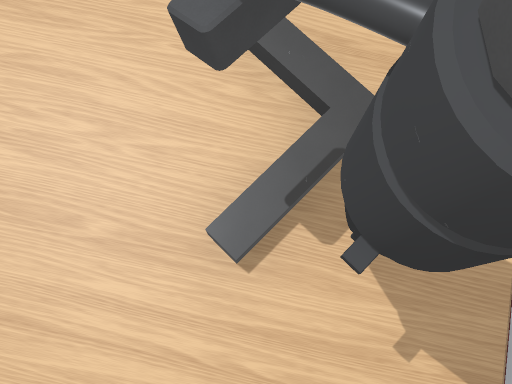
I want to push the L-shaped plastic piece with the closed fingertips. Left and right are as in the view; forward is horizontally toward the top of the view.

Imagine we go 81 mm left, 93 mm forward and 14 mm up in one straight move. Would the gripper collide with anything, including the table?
Yes.
